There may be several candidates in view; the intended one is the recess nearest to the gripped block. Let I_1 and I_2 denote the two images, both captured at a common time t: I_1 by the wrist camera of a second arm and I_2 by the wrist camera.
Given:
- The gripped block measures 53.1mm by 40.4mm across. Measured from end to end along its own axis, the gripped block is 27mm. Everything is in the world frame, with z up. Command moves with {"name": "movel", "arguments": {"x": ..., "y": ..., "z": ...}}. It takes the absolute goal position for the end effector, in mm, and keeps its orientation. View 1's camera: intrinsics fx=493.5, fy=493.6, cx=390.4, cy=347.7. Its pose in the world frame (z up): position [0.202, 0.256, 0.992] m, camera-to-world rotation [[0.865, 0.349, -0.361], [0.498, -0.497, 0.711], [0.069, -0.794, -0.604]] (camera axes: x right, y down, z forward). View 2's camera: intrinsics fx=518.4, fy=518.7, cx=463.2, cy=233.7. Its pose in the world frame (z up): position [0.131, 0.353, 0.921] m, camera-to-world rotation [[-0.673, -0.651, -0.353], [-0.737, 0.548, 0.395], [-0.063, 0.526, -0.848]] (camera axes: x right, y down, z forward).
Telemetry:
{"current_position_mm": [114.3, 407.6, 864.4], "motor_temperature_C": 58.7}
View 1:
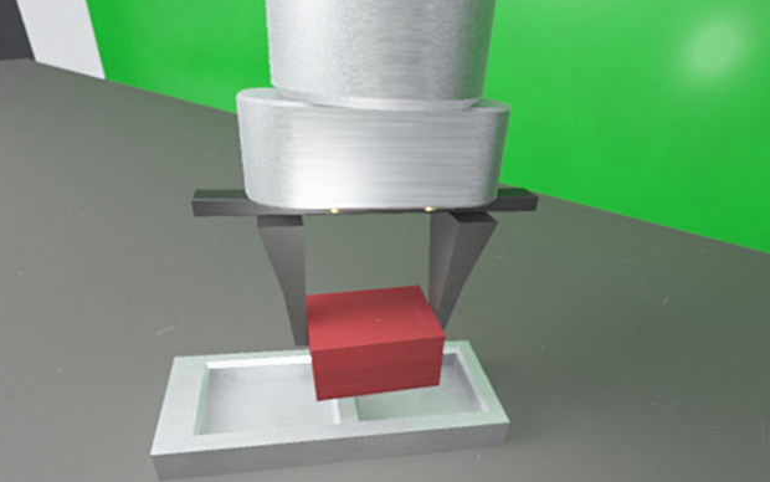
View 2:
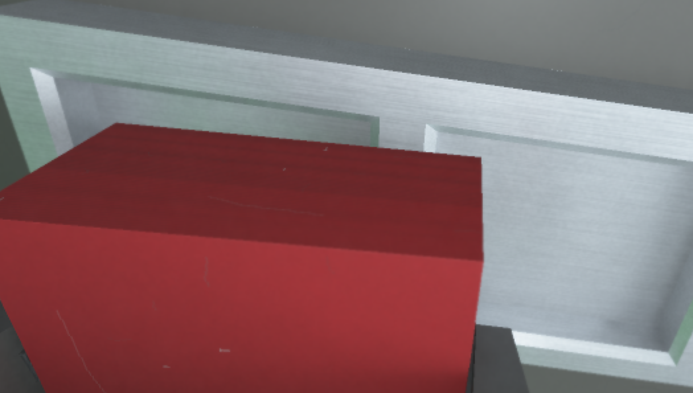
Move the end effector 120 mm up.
{"name": "movel", "arguments": {"x": 114.3, "y": 407.6, "z": 984.4}}
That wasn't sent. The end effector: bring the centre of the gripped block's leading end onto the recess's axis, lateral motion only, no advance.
{"name": "movel", "arguments": {"x": 128.3, "y": 426.8, "z": 864.4}}
